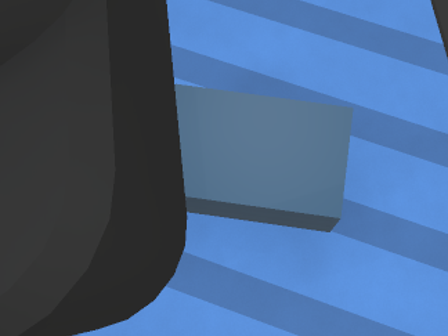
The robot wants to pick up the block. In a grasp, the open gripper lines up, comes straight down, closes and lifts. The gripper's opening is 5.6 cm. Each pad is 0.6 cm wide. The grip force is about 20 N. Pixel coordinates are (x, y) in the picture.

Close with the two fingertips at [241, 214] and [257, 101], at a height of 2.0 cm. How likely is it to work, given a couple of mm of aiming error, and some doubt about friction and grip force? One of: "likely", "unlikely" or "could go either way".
could go either way
